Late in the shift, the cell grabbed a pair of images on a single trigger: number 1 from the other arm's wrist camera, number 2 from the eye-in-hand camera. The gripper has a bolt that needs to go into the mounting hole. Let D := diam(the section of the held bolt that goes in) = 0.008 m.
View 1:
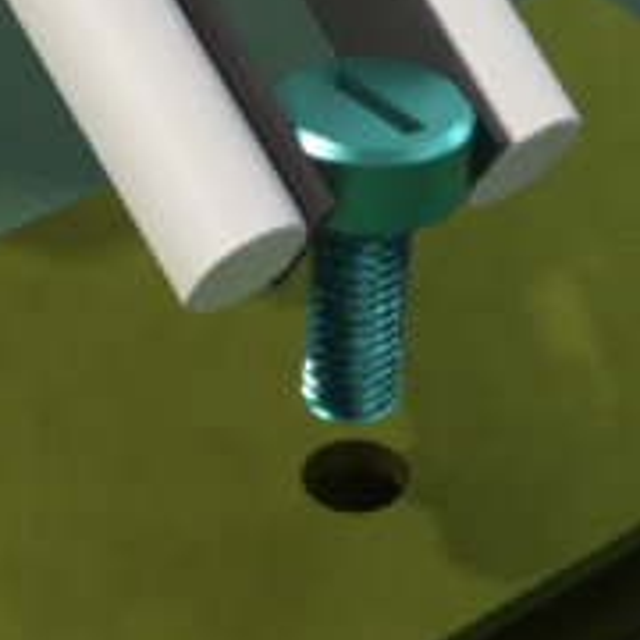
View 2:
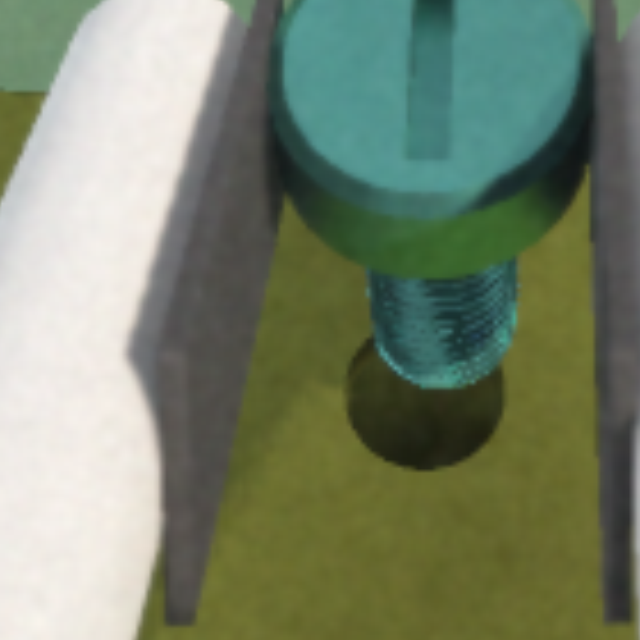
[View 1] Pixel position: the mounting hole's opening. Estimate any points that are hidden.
x=354, y=475
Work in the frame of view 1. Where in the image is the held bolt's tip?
x=349, y=398
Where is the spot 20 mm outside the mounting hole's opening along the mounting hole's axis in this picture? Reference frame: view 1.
x=361, y=288
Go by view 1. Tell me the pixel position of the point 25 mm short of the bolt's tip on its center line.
x=370, y=123
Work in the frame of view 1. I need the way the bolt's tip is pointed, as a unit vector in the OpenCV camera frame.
[-0.03, 0.71, 0.71]
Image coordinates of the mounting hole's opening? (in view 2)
x=425, y=391
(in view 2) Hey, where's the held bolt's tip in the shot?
x=445, y=321
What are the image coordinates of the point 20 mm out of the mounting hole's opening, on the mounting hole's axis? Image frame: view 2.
x=447, y=206
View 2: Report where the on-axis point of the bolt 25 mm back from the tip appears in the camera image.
x=432, y=78
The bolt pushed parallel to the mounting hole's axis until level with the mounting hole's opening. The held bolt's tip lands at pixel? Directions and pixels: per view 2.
x=435, y=397
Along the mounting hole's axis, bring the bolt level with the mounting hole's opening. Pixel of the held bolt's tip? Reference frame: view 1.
x=346, y=476
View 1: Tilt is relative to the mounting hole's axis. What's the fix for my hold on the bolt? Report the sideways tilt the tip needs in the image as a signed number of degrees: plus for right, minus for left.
2°
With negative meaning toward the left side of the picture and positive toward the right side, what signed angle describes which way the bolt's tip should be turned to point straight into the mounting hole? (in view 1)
+2°
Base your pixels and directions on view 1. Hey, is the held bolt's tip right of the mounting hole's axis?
No
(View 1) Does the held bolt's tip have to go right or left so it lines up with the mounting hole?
Right
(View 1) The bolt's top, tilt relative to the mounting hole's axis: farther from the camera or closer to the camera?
Farther
